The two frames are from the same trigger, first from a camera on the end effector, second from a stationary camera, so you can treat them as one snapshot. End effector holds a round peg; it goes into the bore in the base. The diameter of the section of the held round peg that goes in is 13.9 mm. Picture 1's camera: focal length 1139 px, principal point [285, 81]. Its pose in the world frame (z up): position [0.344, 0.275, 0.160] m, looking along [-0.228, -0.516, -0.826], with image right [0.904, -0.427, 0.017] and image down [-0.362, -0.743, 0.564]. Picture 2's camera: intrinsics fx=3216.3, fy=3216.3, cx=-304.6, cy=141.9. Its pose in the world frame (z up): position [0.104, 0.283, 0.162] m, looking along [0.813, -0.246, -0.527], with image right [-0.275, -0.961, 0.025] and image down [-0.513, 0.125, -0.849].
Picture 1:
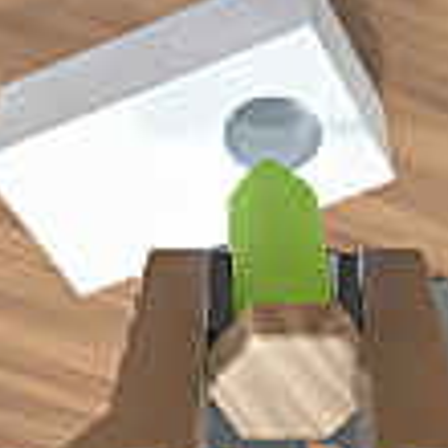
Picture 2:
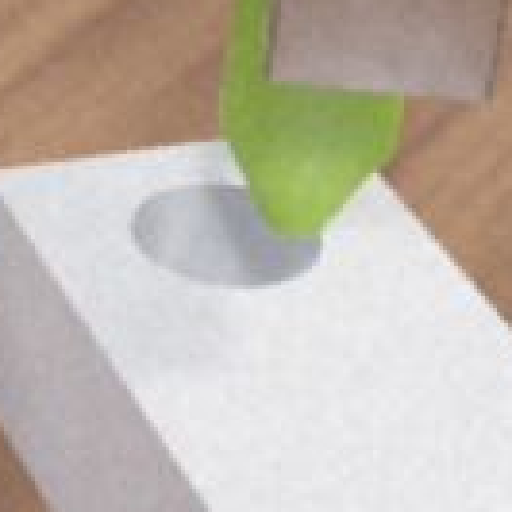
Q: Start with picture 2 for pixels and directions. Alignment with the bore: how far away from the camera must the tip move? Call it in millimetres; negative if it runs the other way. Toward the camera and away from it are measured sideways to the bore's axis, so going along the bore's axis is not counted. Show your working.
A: Picture 2: tip at [293, 222], bore at [226, 234]
Picture 1: tip at [268, 171], bore at [272, 136]
Let g be the gap along the axis, d the offset away from picture 2's camera, and s the offset to the right in picture 2
s ≈ 5.2 mm
In picture 2 it looks 1.7 mm out along the axis: 0.84 g + 0.54 d - 0.01 s = 1.7
In picture 1 it looks -0.8 mm across the axis (right is positive): 1.0 d - 0.06 s = -0.8
Solving: g = 2.4 mm, d = -0.5 mm
So: 0.5
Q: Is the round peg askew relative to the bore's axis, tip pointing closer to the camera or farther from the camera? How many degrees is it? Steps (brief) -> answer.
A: Tip at [293, 222]
10 mm back along its center line: [309, 111]
If it were straight, that would be at [309, 115]
The difference has a component of 4.4 px farther from the camera
At about 6.46 px/mm, that's 4.4 / 6.46 = 0.7 mm
Its rear end leans asin(0.7 / 10) = 4° that way, so its tip points closer to the camera
So: 4 deg closer
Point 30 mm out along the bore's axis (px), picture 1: [274, 273]
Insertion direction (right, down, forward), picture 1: [-0.02, -0.56, 0.83]
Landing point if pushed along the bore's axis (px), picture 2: [290, 246]
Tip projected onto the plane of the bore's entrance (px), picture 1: [267, 162]
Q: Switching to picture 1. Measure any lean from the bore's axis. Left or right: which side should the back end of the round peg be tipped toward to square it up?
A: Left
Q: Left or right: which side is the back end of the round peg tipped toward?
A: Right
